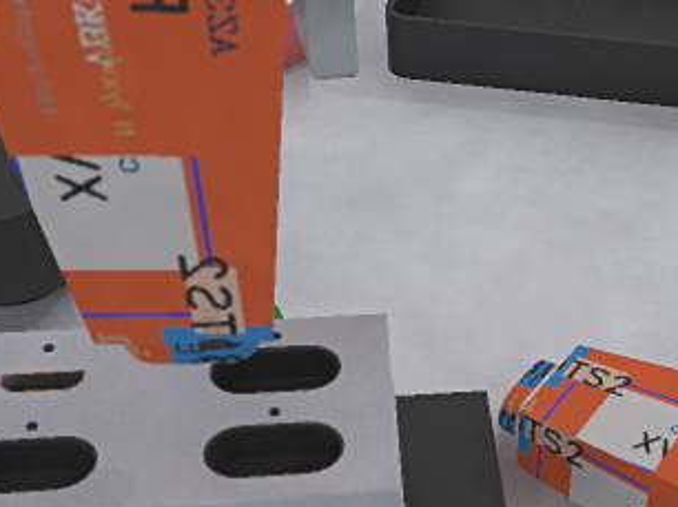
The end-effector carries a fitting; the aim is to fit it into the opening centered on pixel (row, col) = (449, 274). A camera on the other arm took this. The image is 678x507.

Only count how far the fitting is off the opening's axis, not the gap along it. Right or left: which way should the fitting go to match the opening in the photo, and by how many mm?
Right, 9.5 mm

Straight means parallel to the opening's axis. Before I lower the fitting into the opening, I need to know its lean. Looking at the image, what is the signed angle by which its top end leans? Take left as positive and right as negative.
-2°

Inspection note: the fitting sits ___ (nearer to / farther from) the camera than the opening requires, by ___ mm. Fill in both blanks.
Farther from, 9.8 mm

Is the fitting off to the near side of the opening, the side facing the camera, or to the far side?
far

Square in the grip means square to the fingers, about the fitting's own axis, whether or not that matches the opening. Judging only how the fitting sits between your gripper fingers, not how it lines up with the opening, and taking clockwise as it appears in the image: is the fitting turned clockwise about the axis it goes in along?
Yes
